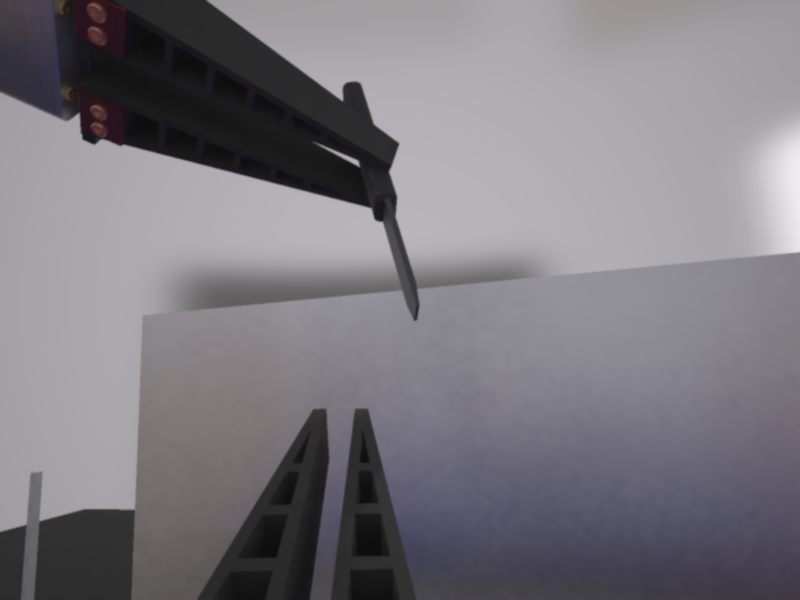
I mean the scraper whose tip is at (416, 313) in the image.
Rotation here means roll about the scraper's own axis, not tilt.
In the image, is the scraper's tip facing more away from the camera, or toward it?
toward
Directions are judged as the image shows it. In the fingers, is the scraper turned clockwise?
no
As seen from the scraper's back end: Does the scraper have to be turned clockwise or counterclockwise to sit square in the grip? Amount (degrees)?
counterclockwise, 20 deg
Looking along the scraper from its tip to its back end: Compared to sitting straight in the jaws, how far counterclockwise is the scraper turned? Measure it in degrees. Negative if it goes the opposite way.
+20
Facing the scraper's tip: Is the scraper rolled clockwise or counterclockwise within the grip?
counterclockwise
